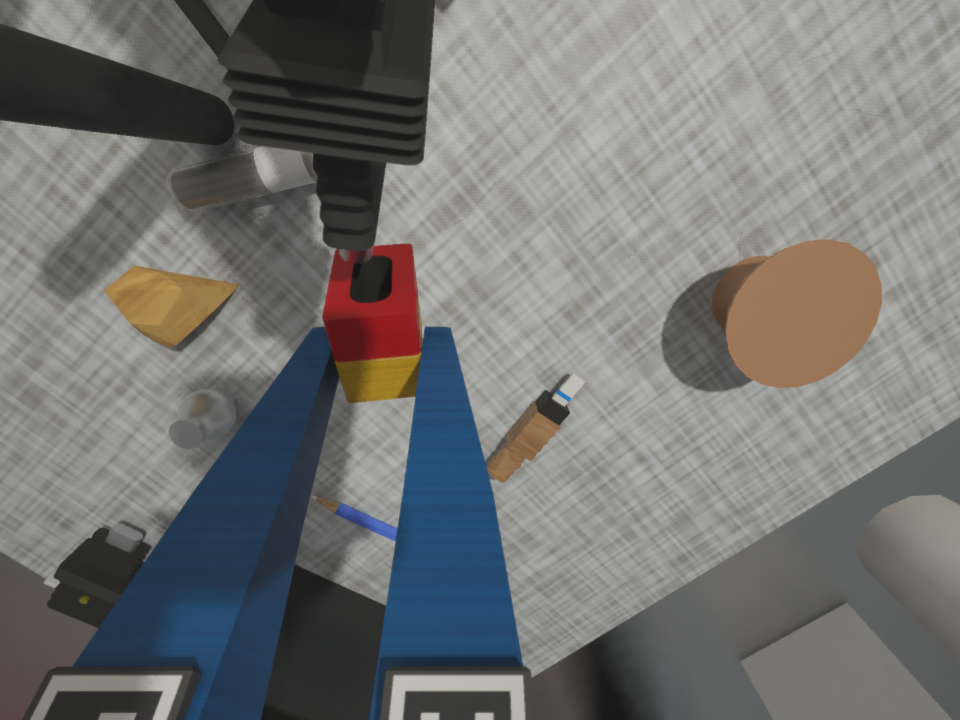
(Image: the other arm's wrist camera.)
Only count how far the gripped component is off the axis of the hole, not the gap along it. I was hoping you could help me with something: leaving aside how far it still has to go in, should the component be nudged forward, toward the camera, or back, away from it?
forward

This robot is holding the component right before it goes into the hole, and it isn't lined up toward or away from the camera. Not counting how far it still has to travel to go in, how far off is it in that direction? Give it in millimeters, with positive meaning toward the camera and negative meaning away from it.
-2 mm

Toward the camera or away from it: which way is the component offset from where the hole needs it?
Away

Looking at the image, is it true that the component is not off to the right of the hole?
Yes

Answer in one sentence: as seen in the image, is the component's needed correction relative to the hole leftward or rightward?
Its needed correction is rightward.

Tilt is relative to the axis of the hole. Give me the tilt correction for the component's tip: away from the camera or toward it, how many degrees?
Toward the camera, 16°

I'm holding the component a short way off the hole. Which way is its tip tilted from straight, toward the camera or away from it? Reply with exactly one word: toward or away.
away

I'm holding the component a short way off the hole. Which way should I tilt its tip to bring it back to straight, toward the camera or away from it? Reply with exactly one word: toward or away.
toward

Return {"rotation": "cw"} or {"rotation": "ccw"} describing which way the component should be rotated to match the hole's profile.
{"rotation": "ccw"}

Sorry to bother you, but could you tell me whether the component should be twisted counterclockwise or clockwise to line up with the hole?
Counterclockwise

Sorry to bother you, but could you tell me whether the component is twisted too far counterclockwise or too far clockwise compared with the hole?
Clockwise

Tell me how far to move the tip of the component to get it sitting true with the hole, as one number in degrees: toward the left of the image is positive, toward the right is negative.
-6°

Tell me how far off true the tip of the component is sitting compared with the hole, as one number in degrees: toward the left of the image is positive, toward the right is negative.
6°
